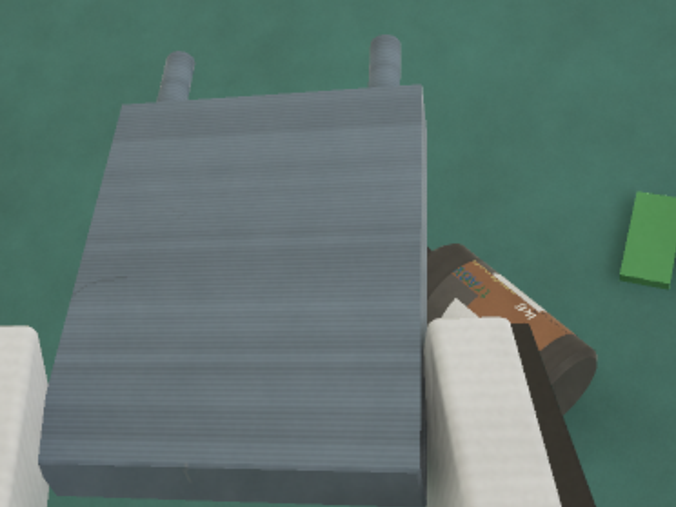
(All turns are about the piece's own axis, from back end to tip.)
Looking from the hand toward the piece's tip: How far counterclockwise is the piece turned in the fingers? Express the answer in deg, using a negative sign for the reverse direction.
11

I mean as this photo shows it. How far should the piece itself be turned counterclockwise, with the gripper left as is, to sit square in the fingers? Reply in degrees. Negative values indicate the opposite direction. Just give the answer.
-11

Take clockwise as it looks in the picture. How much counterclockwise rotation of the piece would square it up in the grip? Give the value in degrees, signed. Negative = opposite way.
-11
